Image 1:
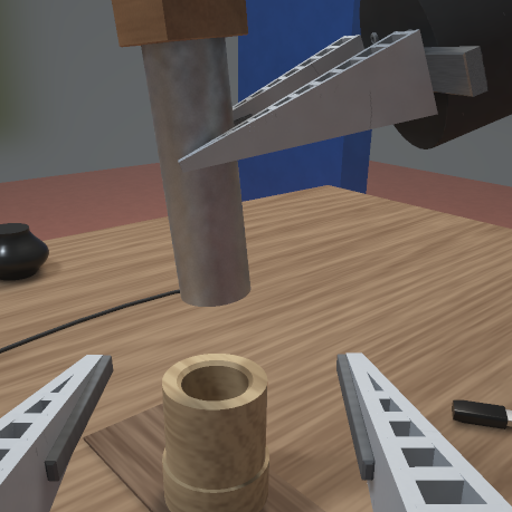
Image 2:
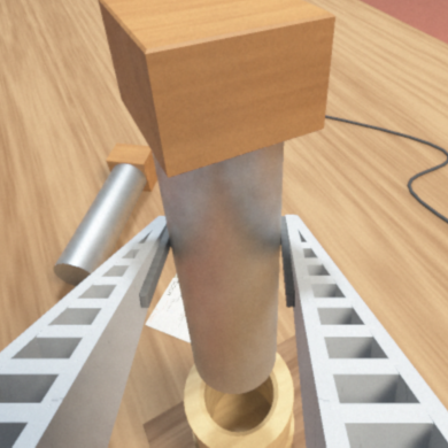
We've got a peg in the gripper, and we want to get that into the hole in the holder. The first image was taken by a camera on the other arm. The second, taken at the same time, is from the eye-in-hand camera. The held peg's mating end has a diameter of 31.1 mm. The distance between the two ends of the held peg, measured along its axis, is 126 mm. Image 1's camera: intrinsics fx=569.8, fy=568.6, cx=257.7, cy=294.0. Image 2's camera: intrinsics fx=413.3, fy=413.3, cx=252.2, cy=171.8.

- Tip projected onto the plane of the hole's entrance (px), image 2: x=240, y=393
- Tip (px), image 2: x=235, y=351
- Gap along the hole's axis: 45 mm
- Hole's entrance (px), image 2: x=238, y=390
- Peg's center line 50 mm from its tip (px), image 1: x=201, y=179
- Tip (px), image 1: x=215, y=291
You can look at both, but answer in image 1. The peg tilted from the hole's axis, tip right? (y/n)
Yes
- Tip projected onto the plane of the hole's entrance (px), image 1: x=217, y=378
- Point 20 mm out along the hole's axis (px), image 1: x=214, y=341
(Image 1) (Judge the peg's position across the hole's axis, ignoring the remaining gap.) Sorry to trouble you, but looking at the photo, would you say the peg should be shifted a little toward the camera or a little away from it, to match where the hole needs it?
toward
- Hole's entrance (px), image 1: x=215, y=379
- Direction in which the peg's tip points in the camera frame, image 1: [0.09, 0.91, 0.41]
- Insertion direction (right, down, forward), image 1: [-0.02, 0.92, 0.40]
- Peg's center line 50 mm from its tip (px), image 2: x=228, y=264
